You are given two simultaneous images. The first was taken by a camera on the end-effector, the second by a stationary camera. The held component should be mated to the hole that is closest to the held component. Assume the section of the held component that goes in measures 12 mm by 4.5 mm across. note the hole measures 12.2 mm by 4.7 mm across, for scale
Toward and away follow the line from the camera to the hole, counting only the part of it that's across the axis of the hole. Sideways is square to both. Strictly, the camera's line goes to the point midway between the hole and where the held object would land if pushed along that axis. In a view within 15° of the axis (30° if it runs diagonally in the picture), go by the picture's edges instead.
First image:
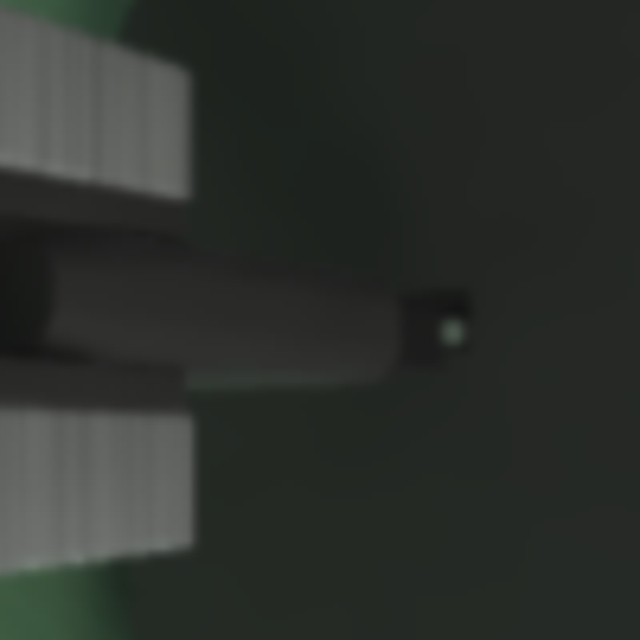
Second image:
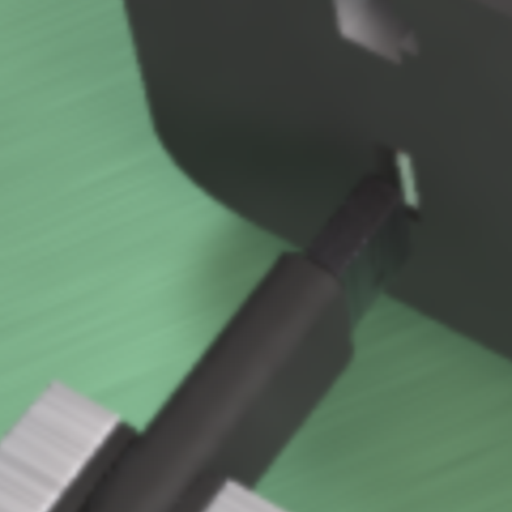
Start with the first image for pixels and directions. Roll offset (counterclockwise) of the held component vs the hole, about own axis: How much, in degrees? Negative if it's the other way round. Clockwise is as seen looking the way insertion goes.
-2.2
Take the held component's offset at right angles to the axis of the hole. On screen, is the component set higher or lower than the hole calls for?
lower
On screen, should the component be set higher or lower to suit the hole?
higher
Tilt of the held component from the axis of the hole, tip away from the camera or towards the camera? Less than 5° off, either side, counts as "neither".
neither
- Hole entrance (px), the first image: (396, 324)
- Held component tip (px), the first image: (374, 343)
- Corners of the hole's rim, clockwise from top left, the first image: (324, 300), (468, 285), (471, 350), (326, 362)
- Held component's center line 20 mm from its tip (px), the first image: (226, 326)
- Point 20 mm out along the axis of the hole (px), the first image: (252, 306)
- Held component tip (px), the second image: (391, 212)
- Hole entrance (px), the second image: (395, 181)
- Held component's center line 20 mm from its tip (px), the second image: (272, 364)
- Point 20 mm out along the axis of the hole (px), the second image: (277, 333)
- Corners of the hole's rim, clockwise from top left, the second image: (369, 137), (409, 158), (420, 224), (381, 203)
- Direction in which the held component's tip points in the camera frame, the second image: [0.53, -0.68, 0.51]
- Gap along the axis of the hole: 3.0 mm
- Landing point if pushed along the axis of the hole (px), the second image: (408, 189)
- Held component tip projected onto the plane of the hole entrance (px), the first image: (394, 345)
